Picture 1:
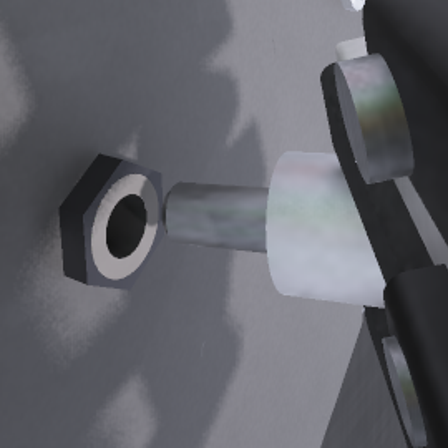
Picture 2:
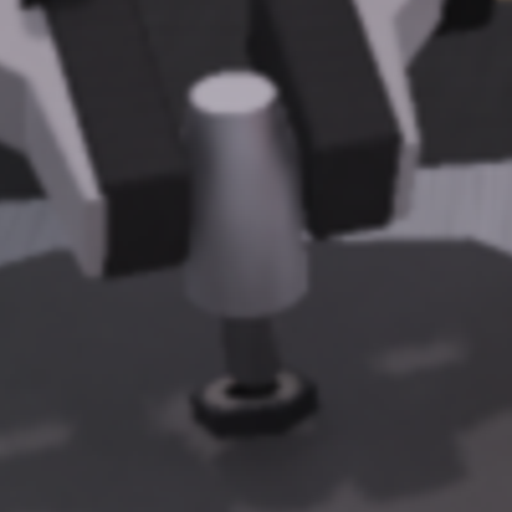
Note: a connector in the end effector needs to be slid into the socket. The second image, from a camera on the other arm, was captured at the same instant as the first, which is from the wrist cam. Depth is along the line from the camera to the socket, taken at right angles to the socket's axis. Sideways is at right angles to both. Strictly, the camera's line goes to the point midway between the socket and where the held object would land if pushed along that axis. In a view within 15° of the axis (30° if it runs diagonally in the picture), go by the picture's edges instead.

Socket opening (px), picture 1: (126, 226)
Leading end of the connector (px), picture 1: (170, 211)
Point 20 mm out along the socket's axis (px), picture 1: (333, 291)
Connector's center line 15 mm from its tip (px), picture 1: (335, 225)
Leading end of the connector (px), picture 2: (254, 376)
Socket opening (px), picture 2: (252, 389)
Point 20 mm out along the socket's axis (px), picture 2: (227, 205)
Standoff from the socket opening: 2.7 mm
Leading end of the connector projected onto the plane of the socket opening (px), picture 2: (257, 400)
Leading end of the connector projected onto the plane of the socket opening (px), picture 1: (147, 205)
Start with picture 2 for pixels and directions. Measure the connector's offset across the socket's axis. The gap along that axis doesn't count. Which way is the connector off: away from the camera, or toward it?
toward
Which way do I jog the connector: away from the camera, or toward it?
away
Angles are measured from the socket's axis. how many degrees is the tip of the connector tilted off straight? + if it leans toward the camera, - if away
-12.4°
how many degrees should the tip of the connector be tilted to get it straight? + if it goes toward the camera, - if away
+12.4°
